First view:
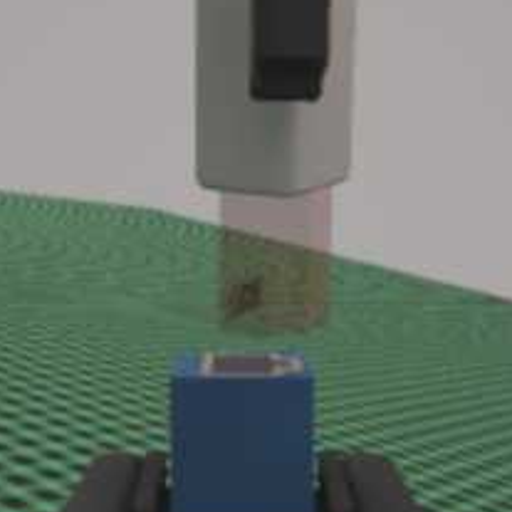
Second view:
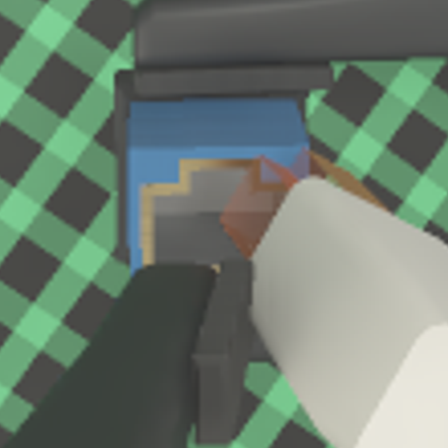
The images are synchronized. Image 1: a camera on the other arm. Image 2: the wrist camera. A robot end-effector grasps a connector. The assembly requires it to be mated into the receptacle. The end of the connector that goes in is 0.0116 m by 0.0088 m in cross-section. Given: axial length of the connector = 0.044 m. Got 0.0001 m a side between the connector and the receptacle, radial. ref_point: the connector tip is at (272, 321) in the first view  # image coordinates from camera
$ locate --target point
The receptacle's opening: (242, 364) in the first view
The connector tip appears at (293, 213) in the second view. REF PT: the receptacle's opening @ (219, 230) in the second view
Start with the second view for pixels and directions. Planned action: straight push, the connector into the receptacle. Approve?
Not yet. Swing the connector's back end 10° left, pivoting on its leading end. Twist it 31° counterclockwise, as seen from its back end. Move the connector 6.6 mm left and 2.1 mm farther from the camera. Then guide it straight in.
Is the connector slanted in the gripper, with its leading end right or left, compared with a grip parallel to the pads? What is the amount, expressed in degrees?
left, 18°
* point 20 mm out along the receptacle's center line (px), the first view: (242, 188)
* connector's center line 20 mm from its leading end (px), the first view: (275, 136)
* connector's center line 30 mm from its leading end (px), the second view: (404, 346)
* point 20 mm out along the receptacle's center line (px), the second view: (230, 316)
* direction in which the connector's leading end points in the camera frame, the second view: [-0.30, -0.19, 0.93]
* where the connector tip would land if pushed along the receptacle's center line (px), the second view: (288, 193)
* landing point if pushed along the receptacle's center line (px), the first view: (272, 373)
